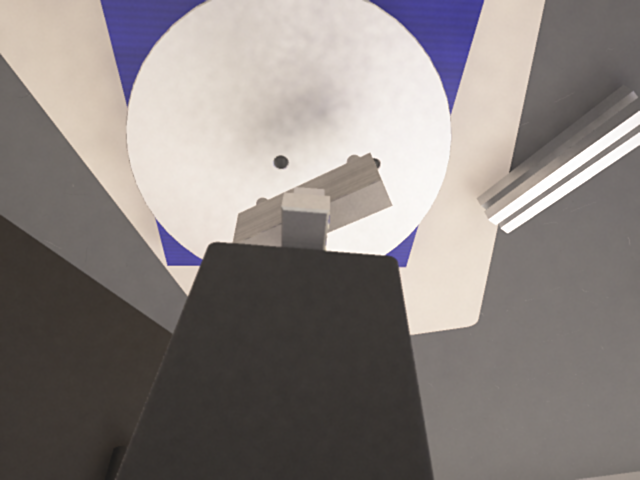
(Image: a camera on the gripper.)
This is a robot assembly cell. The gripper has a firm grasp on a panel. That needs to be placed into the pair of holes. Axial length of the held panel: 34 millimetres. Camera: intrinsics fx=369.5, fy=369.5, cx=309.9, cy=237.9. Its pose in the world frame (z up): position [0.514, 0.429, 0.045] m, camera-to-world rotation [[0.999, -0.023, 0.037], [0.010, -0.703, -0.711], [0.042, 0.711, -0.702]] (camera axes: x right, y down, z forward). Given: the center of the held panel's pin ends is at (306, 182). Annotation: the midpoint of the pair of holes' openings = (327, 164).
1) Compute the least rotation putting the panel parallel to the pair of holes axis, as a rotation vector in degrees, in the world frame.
[1, 0, 0]
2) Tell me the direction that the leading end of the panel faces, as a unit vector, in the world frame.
[0.00, -0.13, -0.99]
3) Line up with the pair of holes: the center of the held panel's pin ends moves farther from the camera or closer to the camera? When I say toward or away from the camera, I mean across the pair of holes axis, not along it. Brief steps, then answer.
Leading end at (306, 182), pair of holes at (327, 164)
Gap along the axis ≈ 18.6 mm
Pushed straight in, it lands at (305, 163)
Its miss has a component of 4.1 px closer to the camera
Scale that way ≈ 1.86 px/mm
Offset = 4.1 / 1.86 = 2.2 mm
Answer: farther
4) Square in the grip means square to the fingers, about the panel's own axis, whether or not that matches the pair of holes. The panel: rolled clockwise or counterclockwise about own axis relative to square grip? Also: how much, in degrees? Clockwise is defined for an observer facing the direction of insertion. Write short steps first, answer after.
Across its leading end, its midline runs from (257, 205) to (360, 157)
Square in the fingers, that would run from (248, 181) to (363, 183)
So it's rolled about 29° counterclockwise
Answer: counterclockwise, 29°
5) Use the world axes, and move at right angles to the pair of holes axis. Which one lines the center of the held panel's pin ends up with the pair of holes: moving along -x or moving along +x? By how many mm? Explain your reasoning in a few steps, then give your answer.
Move right ≈ 10.6 mm, along [0.99, 0.13, -0.02]
Move farther from the camera ≈ 2.2 mm, along [0.13, -0.98, 0.12]
x: 10.6 × 0.99 + 2.2 × 0.13 = 10.8 mm
Answer: +x, 10.8 mm
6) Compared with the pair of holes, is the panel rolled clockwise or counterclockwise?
counterclockwise
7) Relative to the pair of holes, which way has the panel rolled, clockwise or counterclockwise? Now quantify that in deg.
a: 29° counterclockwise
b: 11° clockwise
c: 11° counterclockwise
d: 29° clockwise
a
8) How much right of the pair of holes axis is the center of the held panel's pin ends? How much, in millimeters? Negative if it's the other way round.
-10.6
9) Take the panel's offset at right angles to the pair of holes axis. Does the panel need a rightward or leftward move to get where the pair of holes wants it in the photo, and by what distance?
Rightward, 10.6 mm
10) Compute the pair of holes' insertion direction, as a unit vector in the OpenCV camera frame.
[-0.05, -0.62, 0.78]
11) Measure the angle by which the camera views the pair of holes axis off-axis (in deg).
28°
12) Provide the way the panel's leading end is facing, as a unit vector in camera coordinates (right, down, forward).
[-0.05, -0.61, 0.79]
